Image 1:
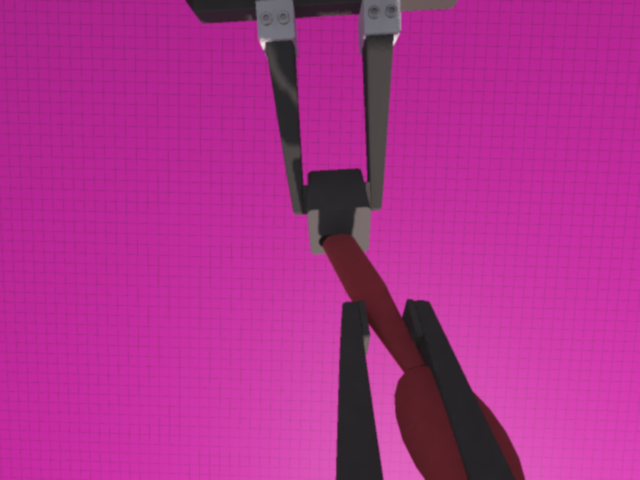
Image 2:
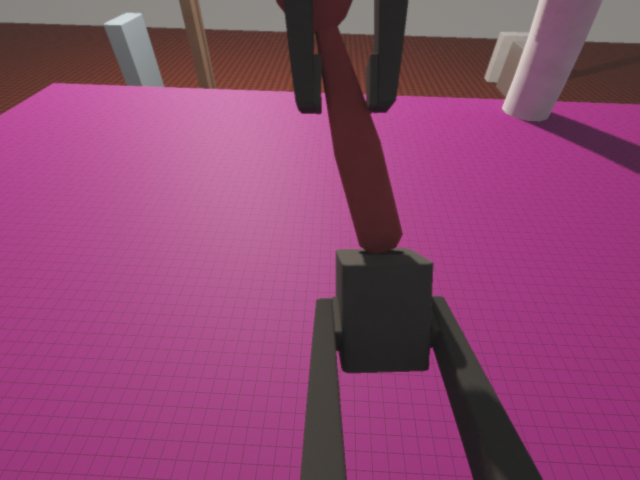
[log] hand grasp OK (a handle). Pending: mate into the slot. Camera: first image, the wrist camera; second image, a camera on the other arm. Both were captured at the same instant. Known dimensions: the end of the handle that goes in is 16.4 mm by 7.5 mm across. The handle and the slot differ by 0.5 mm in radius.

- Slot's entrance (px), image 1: (335, 241)
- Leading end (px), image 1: (335, 238)
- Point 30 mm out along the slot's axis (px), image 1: (340, 286)
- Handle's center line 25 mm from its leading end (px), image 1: (355, 270)
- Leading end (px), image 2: (383, 249)
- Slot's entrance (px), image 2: (381, 252)
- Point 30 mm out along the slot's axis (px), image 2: (383, 171)
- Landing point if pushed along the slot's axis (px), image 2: (383, 253)
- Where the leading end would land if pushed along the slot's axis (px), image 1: (335, 236)

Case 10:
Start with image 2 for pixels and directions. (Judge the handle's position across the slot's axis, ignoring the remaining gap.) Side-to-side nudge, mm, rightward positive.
-0.7 mm

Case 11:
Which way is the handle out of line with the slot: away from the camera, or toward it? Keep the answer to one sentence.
It is out of line toward the camera.

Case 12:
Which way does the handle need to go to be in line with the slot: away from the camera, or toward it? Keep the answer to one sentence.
It needs to go away from the camera.

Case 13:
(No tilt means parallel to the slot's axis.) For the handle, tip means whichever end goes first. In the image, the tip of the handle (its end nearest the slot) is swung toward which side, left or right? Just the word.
right

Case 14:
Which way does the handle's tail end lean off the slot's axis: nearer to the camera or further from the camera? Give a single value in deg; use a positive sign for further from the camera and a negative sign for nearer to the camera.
-8

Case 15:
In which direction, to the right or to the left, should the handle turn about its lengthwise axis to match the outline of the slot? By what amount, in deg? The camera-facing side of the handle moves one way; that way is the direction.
3° right
